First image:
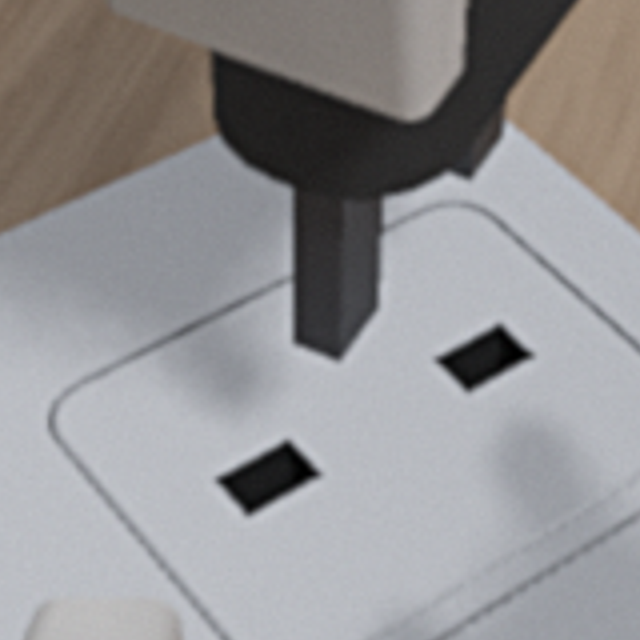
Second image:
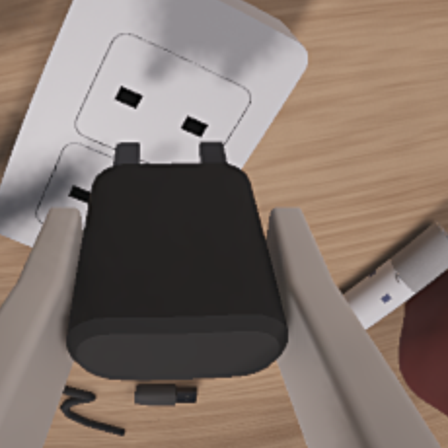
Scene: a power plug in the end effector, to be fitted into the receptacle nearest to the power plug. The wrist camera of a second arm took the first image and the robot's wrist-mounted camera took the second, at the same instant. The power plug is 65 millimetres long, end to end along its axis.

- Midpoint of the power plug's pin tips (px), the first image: [403, 239]
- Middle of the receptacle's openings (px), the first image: [379, 415]
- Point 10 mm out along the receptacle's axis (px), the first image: [378, 332]
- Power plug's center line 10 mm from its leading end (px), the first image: [408, 142]
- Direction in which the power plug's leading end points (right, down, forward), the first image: [-0.09, 0.70, 0.71]
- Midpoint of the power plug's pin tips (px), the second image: [169, 147]
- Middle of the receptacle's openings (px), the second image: [161, 112]
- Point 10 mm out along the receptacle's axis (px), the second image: [162, 127]
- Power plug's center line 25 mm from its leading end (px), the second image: [171, 206]
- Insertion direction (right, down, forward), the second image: [-0.03, -0.47, 0.88]
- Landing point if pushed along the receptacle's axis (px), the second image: [168, 116]
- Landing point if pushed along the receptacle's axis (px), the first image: [404, 405]
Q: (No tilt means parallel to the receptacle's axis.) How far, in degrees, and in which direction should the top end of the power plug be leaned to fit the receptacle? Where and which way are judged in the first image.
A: 2° to the left
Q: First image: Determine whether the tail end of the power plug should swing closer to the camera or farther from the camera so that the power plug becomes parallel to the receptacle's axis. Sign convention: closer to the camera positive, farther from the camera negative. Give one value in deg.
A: -1
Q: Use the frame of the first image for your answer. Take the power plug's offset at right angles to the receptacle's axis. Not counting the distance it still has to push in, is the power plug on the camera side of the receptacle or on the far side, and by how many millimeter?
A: On the far side, 1.1 mm.
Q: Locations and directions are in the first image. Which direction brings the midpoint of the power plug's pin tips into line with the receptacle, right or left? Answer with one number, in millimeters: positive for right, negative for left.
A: -2.1
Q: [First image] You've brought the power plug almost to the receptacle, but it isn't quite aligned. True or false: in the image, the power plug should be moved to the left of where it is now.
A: True
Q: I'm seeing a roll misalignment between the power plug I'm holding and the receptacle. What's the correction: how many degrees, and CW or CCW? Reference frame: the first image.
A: 27° CW
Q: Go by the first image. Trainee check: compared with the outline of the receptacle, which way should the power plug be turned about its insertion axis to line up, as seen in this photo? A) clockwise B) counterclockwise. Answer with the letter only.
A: A
